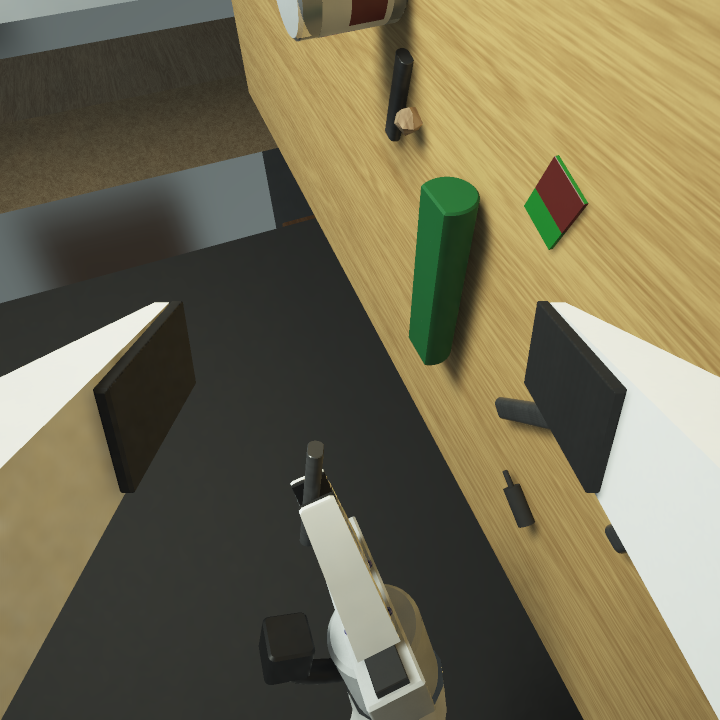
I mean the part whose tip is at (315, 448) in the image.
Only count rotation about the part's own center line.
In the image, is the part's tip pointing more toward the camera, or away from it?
Toward

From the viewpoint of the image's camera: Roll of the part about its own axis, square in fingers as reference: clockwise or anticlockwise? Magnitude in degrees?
Clockwise, 17 deg

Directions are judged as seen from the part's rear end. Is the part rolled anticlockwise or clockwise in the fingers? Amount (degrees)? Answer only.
Anticlockwise, 17 deg
